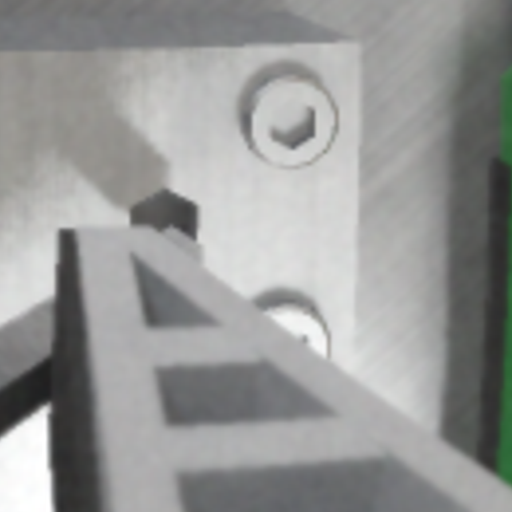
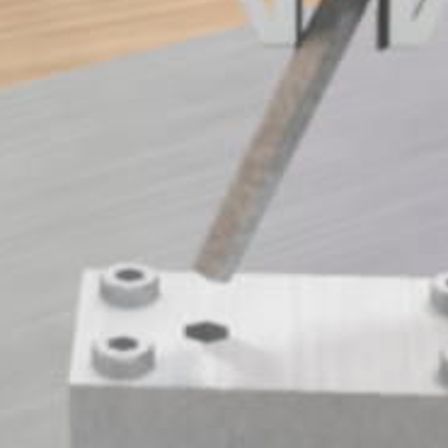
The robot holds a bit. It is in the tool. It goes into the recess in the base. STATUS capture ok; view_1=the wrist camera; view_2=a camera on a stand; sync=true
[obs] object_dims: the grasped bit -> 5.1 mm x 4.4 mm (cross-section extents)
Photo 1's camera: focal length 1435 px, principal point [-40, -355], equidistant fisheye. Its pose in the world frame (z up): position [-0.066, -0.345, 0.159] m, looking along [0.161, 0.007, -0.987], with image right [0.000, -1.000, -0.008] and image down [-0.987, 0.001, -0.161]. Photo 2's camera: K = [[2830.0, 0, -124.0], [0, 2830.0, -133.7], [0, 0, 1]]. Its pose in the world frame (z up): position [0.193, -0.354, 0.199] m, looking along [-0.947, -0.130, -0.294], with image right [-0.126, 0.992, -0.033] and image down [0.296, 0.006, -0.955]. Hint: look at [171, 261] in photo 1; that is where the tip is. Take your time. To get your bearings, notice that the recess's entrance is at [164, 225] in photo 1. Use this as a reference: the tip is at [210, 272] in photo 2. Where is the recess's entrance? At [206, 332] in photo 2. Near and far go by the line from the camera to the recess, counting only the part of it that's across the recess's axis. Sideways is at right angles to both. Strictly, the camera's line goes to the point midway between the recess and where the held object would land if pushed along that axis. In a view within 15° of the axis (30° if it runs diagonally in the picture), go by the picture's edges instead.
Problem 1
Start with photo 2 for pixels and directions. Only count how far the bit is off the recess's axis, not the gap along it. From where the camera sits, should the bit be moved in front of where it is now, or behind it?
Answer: in front
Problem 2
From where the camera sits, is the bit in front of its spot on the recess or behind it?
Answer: behind
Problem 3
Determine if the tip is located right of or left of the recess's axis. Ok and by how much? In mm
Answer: 0 mm
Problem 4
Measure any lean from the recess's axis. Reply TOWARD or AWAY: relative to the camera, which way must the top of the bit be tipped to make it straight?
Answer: AWAY
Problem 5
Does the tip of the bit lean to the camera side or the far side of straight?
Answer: It leans to the far side, by 4°.
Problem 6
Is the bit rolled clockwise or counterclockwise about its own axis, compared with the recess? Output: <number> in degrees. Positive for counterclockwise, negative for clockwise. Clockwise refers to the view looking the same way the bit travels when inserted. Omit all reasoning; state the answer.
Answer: 0
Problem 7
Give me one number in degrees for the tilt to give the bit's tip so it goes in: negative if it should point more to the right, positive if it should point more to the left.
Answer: -23°
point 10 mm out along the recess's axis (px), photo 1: [184, 260]
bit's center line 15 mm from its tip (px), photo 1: [102, 309]
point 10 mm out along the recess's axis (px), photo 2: [206, 249]
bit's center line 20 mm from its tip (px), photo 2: [284, 122]
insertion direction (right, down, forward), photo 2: [0.03, 0.96, 0.29]
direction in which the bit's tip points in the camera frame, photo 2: [-0.35, 0.86, 0.38]
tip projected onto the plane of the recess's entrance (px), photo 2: [210, 328]
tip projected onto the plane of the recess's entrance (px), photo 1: [158, 236]
